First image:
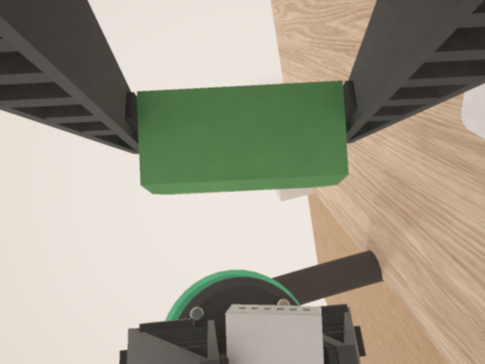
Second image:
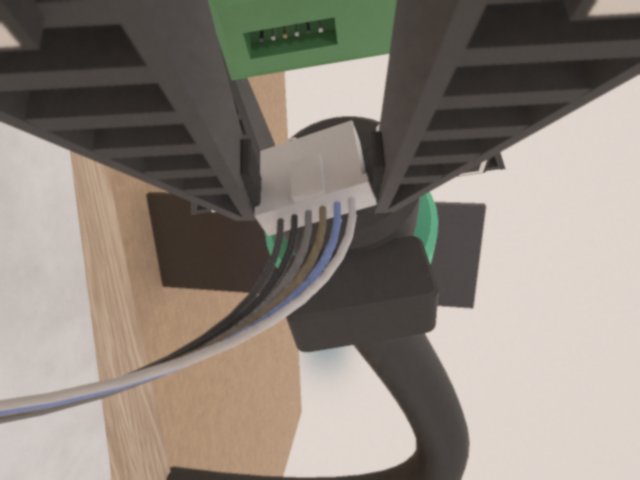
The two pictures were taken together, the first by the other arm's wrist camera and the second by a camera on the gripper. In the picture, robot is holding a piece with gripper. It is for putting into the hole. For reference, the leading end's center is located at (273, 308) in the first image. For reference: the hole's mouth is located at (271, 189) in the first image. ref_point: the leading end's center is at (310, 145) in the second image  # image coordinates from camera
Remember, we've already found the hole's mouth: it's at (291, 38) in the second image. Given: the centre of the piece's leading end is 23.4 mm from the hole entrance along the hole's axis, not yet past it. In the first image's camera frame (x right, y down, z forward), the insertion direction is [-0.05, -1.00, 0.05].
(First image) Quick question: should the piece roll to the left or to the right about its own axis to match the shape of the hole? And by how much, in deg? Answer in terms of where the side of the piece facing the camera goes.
11 degrees right

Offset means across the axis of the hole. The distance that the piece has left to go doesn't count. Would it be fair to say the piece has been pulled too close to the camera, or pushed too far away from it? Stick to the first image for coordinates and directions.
pulled

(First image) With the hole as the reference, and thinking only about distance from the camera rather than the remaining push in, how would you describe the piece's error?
Closer to the camera than the target

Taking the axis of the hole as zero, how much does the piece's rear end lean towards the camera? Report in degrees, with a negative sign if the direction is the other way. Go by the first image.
0

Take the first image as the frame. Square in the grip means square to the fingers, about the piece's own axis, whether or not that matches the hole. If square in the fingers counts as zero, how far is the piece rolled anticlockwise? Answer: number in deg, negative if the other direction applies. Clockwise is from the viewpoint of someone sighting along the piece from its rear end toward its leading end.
18

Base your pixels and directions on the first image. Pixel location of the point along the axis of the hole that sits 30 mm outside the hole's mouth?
(278, 326)

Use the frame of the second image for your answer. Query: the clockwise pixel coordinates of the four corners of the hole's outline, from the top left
(242, 33), (334, 17), (338, 44), (250, 59)

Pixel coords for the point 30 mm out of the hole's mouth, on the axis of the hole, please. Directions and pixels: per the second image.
(294, 128)

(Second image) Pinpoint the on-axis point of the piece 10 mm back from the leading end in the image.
(313, 181)

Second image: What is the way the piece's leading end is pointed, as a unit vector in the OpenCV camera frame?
[-0.07, -0.76, 0.64]

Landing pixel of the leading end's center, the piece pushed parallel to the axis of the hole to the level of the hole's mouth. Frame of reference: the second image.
(305, 77)

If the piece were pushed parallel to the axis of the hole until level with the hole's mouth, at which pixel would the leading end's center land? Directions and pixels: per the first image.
(267, 188)

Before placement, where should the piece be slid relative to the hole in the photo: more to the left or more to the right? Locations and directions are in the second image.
It should be slid more to the left.

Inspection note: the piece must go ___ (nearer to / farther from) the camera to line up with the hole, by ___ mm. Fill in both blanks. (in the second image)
Nearer to, 9 mm
